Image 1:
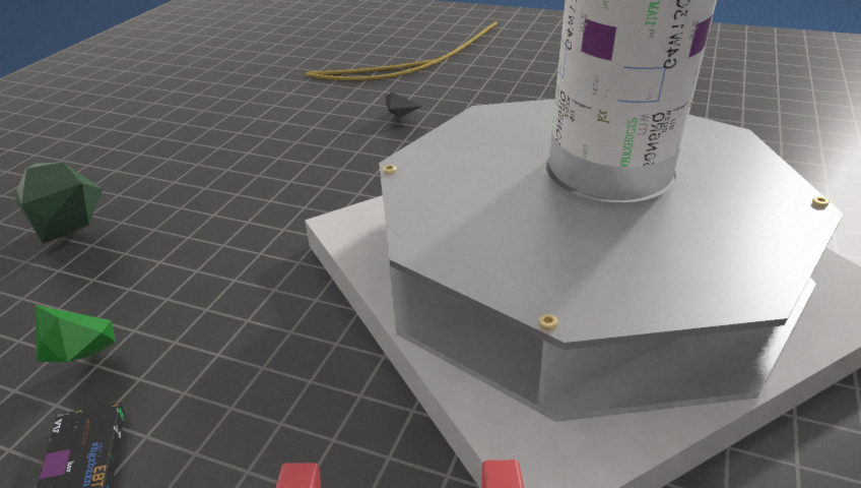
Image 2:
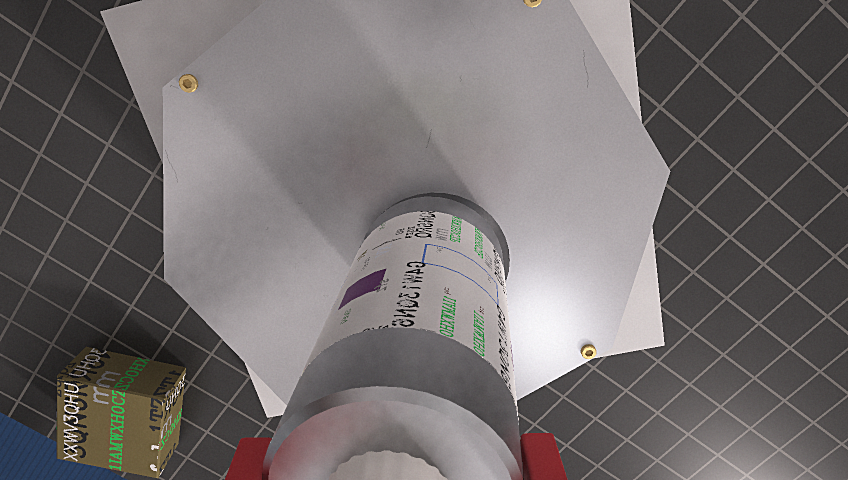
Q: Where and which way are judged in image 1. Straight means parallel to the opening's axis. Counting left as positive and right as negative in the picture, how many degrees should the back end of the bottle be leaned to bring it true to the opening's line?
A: 2°
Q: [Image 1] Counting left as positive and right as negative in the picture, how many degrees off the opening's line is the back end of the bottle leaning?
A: -2°
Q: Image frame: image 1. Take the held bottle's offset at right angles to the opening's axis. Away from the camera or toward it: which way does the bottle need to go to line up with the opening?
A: away
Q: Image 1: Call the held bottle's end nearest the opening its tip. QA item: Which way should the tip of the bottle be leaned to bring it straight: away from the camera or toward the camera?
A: The tip should be leaned 3° toward the camera.
